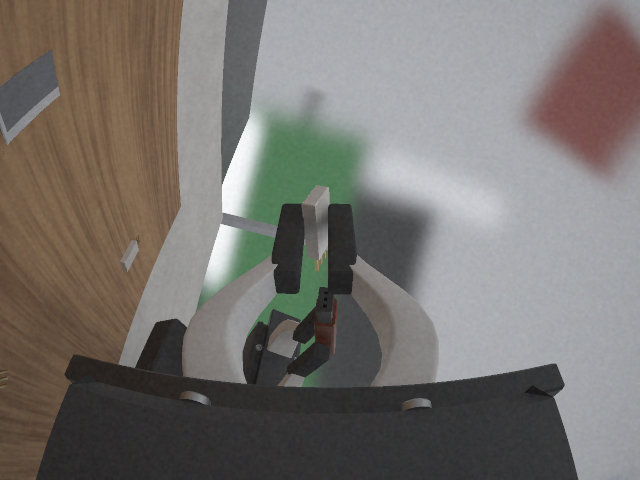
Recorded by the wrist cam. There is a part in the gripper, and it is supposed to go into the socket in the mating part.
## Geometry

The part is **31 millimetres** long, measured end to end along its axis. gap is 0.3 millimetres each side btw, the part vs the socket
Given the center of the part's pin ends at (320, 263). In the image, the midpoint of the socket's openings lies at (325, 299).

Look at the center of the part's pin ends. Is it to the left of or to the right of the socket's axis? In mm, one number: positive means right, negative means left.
-1.3
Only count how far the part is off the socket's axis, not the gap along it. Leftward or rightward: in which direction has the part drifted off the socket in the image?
Leftward
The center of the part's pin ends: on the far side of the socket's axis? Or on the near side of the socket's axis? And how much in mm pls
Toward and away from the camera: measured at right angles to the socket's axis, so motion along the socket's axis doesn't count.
Far side, 0.2 mm
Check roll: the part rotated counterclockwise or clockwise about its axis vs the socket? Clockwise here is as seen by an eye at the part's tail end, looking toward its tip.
Clockwise
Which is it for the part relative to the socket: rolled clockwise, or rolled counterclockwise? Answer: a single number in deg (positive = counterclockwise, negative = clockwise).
-17
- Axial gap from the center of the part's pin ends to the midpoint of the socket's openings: 21.0 mm
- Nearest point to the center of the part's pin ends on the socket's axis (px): (324, 263)
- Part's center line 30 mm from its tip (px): (315, 196)
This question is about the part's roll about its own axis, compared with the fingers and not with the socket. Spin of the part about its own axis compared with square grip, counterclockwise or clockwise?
Clockwise
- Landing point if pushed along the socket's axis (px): (322, 298)
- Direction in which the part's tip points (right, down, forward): [0.05, 0.75, 0.66]
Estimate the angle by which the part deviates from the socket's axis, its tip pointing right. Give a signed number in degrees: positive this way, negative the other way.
+1
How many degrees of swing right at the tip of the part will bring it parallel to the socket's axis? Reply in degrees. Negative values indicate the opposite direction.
-1
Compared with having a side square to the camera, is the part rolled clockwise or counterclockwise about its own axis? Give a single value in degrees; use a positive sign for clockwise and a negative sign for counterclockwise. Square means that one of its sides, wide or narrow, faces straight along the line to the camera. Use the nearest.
+25
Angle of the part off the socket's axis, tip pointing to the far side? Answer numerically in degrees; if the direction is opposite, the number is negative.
+1
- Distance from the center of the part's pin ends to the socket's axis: 1.3 mm
